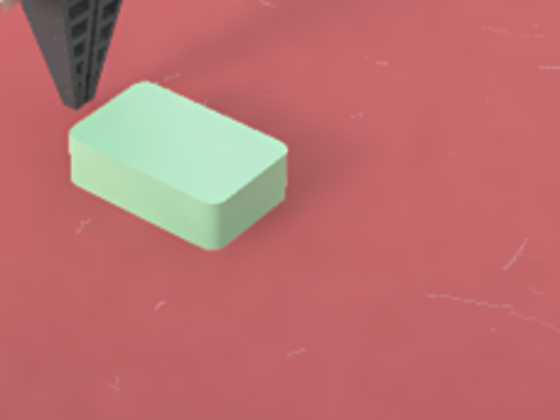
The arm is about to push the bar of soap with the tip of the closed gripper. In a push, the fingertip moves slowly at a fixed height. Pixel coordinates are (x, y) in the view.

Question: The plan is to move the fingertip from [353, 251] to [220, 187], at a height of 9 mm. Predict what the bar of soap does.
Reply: It slides along with almost no turn.
